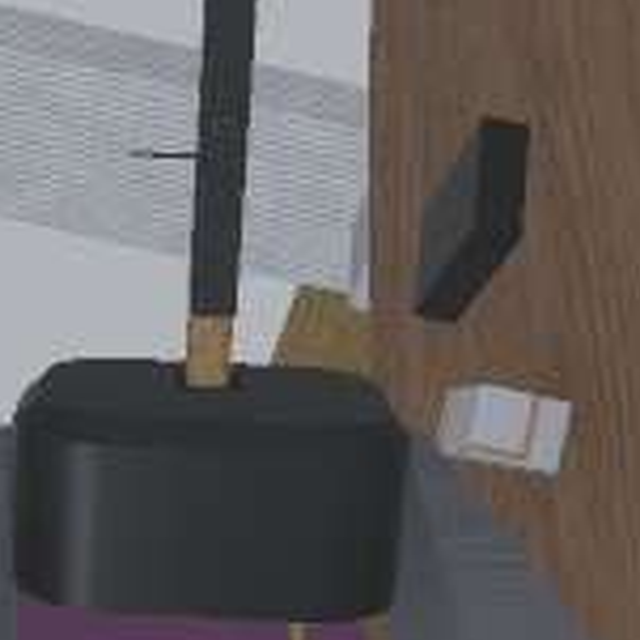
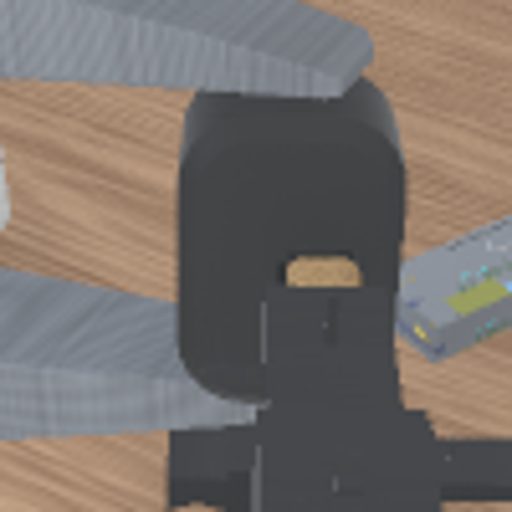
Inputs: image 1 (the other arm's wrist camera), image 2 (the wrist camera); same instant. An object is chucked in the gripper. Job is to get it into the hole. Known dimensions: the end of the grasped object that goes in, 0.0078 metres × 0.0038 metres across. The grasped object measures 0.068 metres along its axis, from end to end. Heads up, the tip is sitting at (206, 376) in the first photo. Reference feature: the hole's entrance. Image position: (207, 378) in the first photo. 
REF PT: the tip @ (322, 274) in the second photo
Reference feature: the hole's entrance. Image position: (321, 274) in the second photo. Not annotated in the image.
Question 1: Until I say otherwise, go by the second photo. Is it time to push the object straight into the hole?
Yes. It's lined up and straight, so push it straight in.
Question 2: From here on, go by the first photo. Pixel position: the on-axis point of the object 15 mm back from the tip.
(217, 201)
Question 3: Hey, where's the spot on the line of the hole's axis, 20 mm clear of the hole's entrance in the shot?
(222, 142)
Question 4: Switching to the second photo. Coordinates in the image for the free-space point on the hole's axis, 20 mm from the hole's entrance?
(328, 371)
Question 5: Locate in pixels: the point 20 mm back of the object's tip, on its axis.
(330, 371)
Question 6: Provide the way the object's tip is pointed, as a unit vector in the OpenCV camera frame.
[0.00, -0.62, 0.78]
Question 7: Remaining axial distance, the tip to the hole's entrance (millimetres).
0.2 mm
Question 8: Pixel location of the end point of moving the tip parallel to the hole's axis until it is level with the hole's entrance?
(322, 273)
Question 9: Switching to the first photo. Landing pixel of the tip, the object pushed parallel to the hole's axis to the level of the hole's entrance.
(206, 378)
